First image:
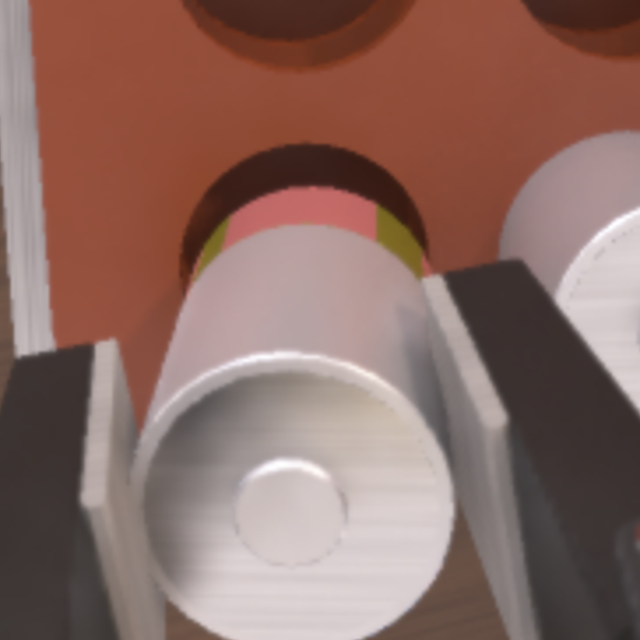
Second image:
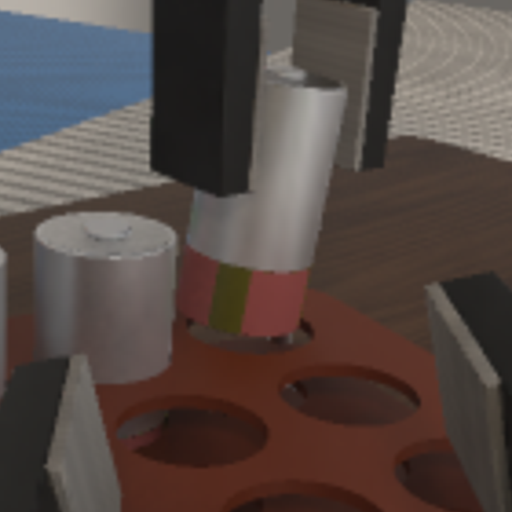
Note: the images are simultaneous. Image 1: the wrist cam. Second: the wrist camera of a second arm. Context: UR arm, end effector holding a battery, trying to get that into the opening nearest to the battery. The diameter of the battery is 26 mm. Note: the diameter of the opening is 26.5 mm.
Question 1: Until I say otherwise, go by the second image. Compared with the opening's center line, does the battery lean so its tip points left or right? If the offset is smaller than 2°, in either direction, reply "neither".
left
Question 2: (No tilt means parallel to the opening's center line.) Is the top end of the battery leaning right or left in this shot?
Right.
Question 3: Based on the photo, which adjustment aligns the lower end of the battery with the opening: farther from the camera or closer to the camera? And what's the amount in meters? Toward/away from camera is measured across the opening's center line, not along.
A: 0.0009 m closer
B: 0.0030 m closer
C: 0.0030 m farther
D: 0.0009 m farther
B
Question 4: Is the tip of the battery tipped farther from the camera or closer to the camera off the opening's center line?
closer
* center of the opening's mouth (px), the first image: x=305, y=265
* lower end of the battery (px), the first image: x=312, y=305
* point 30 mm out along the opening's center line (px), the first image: x=331, y=369
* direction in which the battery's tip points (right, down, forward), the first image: [0.06, -0.33, 0.94]
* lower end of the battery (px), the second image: x=237, y=314
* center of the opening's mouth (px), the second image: x=249, y=327
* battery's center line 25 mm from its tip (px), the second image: x=259, y=198
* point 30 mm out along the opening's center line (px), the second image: x=261, y=187
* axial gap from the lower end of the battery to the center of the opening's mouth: 0.0015 m
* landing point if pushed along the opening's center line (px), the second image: x=236, y=320
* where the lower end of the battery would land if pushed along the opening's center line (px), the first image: x=311, y=300
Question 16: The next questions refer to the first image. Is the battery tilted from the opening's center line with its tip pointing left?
no
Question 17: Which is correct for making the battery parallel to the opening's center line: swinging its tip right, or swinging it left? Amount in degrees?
6° left
